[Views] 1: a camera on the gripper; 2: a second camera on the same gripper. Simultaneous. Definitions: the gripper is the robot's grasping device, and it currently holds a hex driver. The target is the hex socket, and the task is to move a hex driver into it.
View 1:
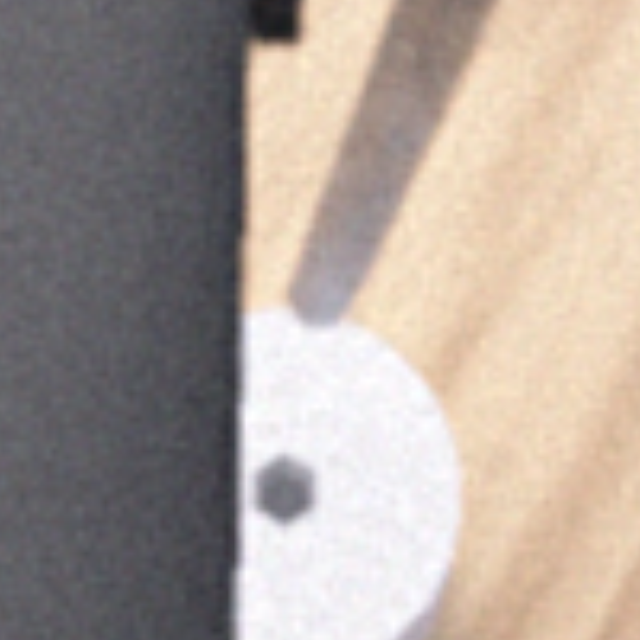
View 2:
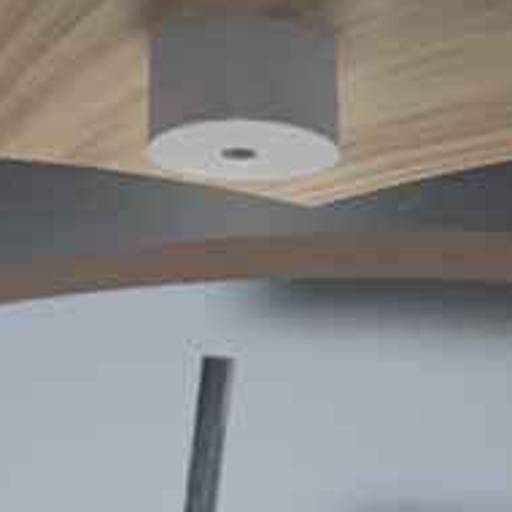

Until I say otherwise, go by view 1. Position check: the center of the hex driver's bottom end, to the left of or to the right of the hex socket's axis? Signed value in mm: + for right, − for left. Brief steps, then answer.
Tip at [319, 299], hex socket at [284, 489]
Gap along the axis ≈ 30.9 mm
Pushed straight in, it lands at [315, 428]
Its miss has a component of 29.9 px right
Scale that way ≈ 13.12 px/mm
Offset = 29.9 / 13.12 = 2.3 mm
Answer: +2.3
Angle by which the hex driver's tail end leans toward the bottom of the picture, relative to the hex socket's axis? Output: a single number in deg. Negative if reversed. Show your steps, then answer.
Tip at [319, 299]
30 mm back along its center line: [377, 160]
If it were straight, that would be at [324, 135]
The difference has a component of 23.3 px toward the bottom of the picture
At about 16.37 px/mm, that's 23.3 / 16.37 = 1.4 mm
Its tail end leans asin(1.4 / 30) = 3° that way, so its tip points toward the top of the picture
Answer: +3
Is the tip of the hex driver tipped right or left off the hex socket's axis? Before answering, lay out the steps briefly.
Tip at [319, 299]
30 mm back along its center line: [377, 160]
If it were straight, that would be at [324, 135]
The difference has a component of 53.9 px right
At about 17.12 px/mm, that's 53.9 / 17.12 = 3.1 mm
Its tail end leans asin(3.1 / 30) = 6° that way, so its tip points left
Answer: Left
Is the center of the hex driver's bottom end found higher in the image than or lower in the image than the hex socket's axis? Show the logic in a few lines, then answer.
Tip at [319, 299], hex socket at [284, 489]
Gap along the axis ≈ 30.9 mm
Pushed straight in, it lands at [315, 428]
Its miss has a component of 61.4 px toward the top of the picture
Scale that way ≈ 13.33 px/mm
Offset = 61.4 / 13.33 = 4.6 mm
Answer: Higher
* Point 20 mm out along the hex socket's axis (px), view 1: [284, 414]
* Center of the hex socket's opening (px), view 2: [239, 153]
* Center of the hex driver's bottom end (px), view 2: [218, 357]
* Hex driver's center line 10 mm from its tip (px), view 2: [211, 422]
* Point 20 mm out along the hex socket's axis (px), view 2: [238, 282]
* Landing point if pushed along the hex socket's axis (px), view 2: [220, 162]
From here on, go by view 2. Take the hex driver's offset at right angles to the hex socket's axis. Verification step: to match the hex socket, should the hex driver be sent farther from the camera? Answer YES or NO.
NO
